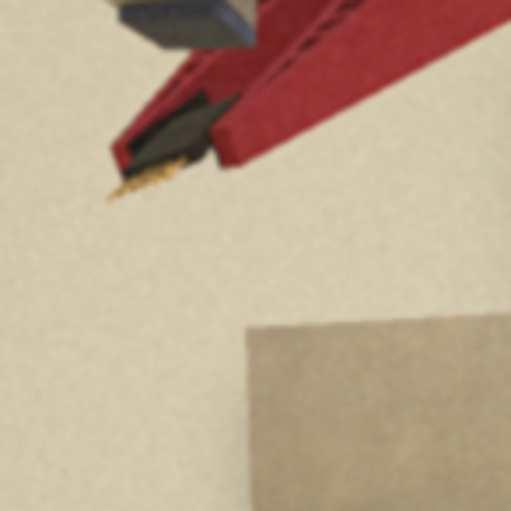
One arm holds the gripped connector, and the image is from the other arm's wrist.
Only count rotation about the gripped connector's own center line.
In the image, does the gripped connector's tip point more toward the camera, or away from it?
toward
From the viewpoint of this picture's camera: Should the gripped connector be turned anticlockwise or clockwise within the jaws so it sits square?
clockwise
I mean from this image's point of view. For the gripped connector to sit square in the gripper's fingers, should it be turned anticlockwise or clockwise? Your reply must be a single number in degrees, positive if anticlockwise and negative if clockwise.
-8.8
